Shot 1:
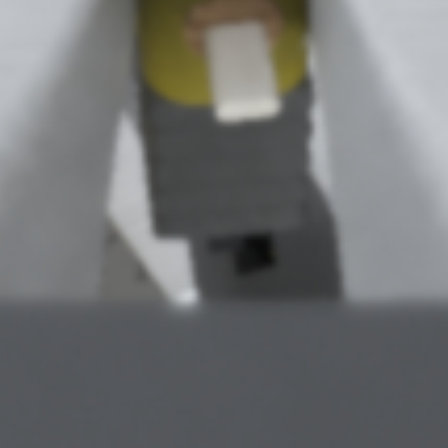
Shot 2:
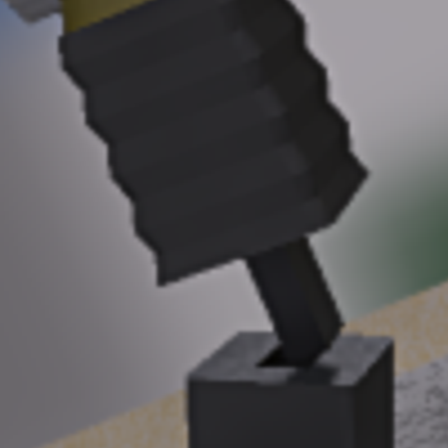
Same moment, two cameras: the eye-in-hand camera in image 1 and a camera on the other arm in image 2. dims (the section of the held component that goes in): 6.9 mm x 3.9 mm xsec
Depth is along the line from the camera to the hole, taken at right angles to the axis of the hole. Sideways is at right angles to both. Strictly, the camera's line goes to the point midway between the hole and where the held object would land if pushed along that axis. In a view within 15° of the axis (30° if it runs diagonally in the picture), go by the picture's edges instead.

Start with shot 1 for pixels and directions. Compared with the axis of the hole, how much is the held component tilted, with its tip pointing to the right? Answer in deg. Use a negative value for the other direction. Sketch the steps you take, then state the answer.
Tip at (221, 228)
30 mm back along its center line: (221, 63)
If it were straight, that would be at (124, 113)
The difference has a component of 106.7 px to the right
At about 9.8 px/mm, that's 106.7 / 9.8 = 10.9 mm
Its rear end leans asin(10.9 / 30) = 21° that way, so its tip points to the left
=> -21
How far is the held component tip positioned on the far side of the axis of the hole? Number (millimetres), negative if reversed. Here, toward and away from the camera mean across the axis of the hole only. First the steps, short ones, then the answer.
Shot 1: tip at (221, 228), hole at (251, 241)
Shot 2: tip at (317, 344), hole at (293, 356)
Let g be the gap along the axis, d the offset away from shot 1's camera, and s the offset to the right in shot 1
s ≈ -1.7 mm
In shot 1 it looks 3.3 mm out along the axis: 0.49 g + 0.87 d + 0.01 s = 3.3
In shot 2 it looks 1.0 mm out along the axis: 0.97 g - 0.24 d - 0.05 s = 1.0
Solving: g = 1.7 mm, d = 2.9 mm
=> 2.9
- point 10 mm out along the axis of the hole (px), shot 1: (223, 206)
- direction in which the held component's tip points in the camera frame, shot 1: [0.01, 0.75, 0.66]
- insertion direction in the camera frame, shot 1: [0.34, 0.59, 0.73]
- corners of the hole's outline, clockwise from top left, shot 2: (255, 366), (278, 345), (329, 347), (308, 368)
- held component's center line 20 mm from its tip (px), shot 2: (229, 141)
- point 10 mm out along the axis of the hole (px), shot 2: (290, 249)
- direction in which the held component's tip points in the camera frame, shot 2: [0.39, 0.89, 0.25]
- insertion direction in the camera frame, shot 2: [0.03, 0.97, 0.25]
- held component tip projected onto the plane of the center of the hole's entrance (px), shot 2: (318, 362)
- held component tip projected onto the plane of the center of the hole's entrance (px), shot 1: (226, 233)
